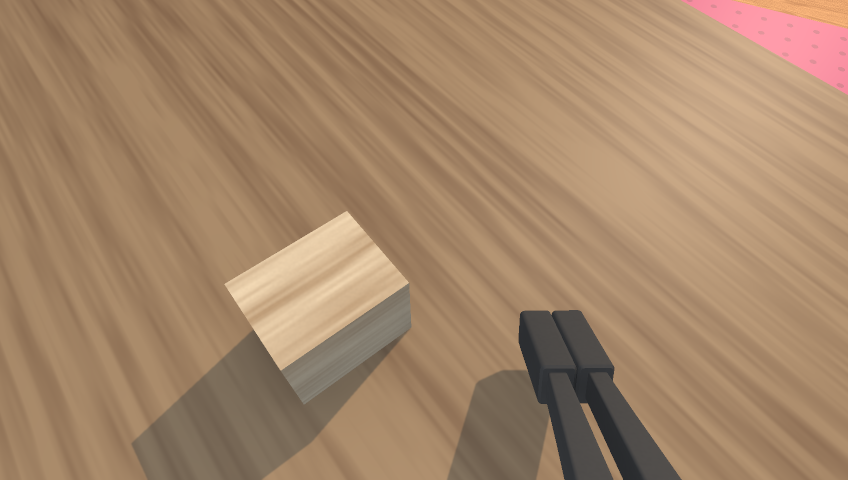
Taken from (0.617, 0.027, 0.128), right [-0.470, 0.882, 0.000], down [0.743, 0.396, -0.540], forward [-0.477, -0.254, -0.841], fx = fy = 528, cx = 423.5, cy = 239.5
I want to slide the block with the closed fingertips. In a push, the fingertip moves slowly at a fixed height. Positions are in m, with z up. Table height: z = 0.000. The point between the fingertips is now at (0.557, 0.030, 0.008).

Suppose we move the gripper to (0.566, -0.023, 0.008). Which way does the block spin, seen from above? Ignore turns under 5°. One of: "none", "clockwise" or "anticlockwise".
anticlockwise

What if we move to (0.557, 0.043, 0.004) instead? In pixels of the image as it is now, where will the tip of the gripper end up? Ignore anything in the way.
(599, 357)

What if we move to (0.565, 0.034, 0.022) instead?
(568, 340)

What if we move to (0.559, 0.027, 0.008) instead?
(536, 329)

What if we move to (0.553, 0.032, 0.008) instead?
(564, 318)

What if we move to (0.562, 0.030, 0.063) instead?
(610, 207)

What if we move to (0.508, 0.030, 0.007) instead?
(608, 190)
